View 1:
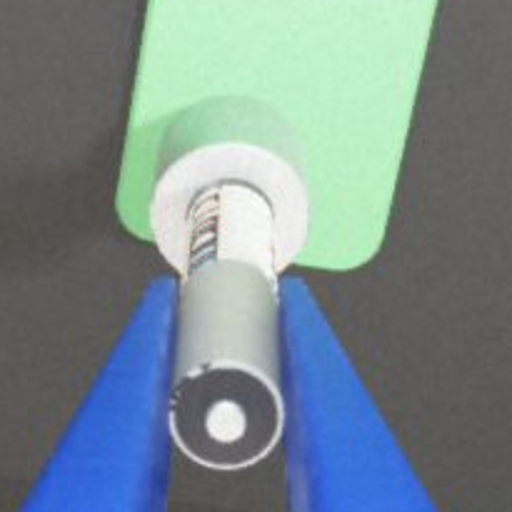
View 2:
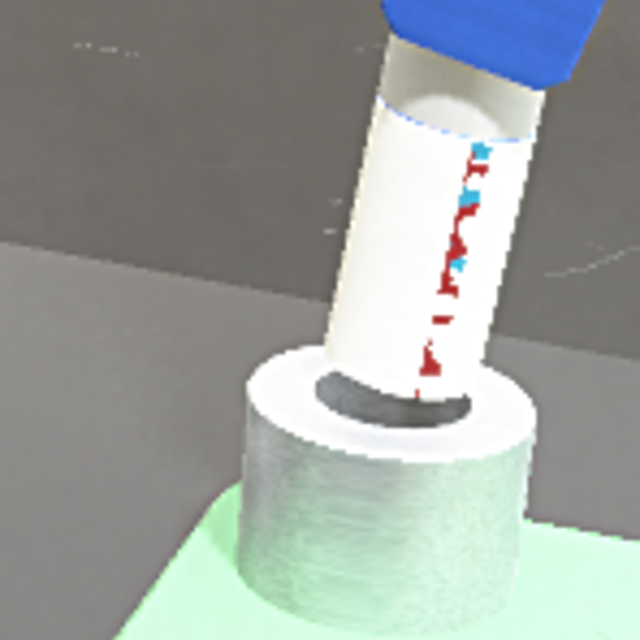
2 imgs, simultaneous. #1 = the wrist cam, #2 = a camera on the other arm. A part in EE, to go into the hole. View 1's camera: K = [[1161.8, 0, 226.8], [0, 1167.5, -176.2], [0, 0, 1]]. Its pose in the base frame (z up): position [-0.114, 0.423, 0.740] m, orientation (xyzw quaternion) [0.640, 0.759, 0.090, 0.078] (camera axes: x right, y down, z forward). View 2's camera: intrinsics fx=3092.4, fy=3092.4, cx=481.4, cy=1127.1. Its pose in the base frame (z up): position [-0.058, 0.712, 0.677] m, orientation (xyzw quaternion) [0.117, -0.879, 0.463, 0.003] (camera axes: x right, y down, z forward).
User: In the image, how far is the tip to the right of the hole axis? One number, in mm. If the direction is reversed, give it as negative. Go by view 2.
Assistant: 0.3
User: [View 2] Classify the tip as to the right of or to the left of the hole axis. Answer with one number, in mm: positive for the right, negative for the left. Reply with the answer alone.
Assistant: 0.3
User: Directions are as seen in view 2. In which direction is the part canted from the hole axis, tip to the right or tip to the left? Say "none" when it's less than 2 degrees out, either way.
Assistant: left
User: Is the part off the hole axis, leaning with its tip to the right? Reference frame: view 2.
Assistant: no
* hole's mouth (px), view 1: (229, 218)
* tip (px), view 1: (230, 226)
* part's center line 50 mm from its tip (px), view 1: (226, 417)
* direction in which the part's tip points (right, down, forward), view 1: [0.01, -0.12, 0.99]
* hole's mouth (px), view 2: (393, 396)
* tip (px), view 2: (399, 369)
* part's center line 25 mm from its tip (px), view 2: (458, 103)
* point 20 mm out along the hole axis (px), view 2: (414, 185)
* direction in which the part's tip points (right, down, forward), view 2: [-0.23, 0.80, 0.56]
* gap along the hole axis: 2.8 mm
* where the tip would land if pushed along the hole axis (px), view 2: (396, 397)
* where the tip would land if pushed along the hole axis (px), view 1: (230, 216)
